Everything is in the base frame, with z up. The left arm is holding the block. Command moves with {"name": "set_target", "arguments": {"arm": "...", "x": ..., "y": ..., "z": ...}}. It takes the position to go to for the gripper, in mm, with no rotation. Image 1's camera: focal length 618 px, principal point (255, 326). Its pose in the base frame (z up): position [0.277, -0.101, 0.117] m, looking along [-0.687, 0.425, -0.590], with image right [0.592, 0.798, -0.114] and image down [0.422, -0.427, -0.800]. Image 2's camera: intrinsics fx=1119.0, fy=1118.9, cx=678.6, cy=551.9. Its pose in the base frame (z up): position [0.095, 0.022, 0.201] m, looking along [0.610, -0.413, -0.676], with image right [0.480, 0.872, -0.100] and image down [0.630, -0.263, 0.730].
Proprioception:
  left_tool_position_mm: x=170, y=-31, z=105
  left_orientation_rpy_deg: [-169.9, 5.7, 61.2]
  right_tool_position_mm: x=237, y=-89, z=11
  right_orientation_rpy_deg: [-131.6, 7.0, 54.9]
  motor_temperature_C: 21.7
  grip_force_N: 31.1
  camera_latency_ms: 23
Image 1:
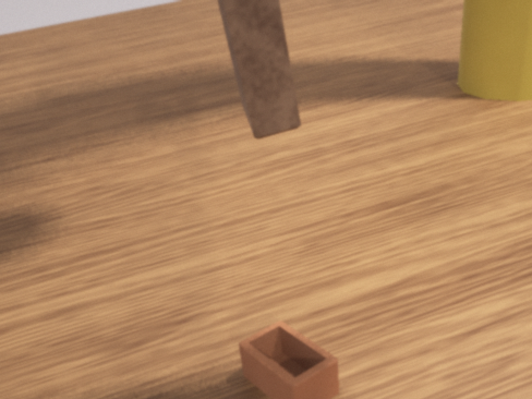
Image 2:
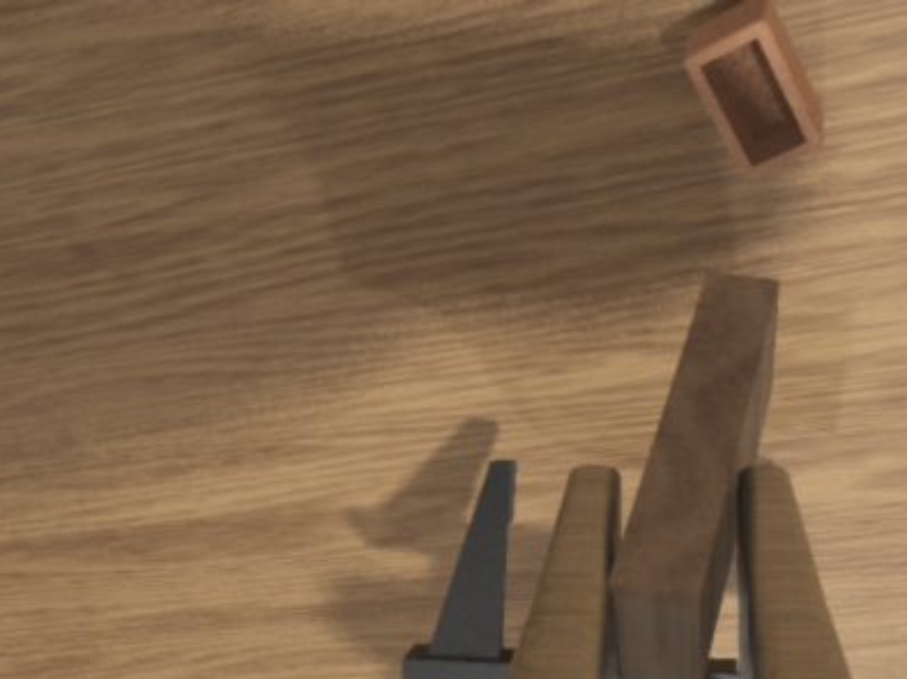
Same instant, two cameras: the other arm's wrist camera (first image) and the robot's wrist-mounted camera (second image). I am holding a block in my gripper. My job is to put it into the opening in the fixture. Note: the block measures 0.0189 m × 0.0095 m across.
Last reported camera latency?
23 ms

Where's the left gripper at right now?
x=170, y=-31, z=105

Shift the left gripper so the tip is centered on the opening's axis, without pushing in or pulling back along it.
{"name": "set_target", "arguments": {"arm": "left", "x": 168, "y": -32, "z": 105}}
